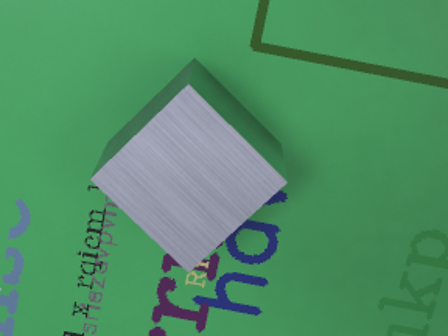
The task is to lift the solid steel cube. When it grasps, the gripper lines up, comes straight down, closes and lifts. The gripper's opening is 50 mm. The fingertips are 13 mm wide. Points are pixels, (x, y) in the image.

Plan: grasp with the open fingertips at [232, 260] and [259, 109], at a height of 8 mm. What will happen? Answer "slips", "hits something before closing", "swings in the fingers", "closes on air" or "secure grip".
slips
